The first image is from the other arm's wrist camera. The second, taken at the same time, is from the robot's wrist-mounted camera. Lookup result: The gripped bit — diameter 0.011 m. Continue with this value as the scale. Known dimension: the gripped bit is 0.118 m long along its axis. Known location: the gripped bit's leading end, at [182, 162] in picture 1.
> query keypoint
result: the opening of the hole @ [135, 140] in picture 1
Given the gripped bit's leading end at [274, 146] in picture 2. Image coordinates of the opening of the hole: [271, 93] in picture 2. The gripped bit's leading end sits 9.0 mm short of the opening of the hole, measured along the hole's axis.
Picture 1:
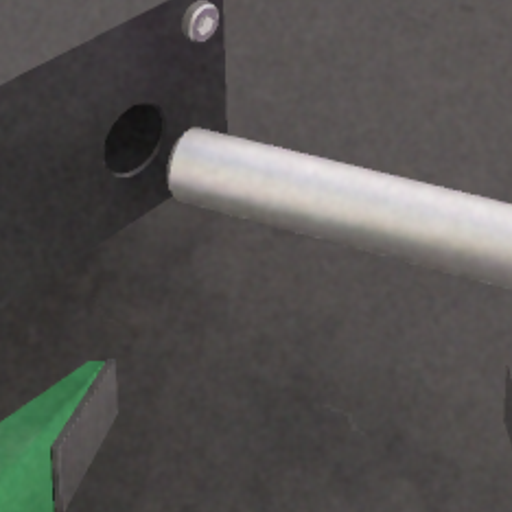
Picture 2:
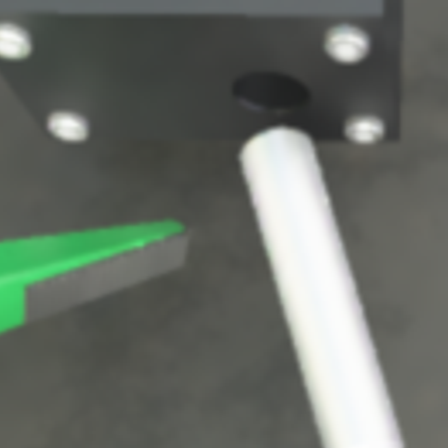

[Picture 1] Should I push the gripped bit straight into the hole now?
Not yet. Swing the gripped bit's back end 16.2° toward the bottom of the picture and 8.7° toward the viewer, pivoting on its leading end. Move the gripped bit 0.8 mm toward the bottom of the picture. Then push it straight in.

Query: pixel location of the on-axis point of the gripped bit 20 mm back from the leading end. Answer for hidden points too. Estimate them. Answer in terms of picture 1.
[308, 195]

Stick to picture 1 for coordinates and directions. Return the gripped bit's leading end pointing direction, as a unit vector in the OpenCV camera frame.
[-0.92, -0.25, 0.29]

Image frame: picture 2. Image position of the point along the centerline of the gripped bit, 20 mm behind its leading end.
[308, 261]

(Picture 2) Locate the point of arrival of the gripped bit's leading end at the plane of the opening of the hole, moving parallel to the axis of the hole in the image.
[277, 92]

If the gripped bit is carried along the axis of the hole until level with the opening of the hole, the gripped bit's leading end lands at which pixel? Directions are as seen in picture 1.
[139, 136]
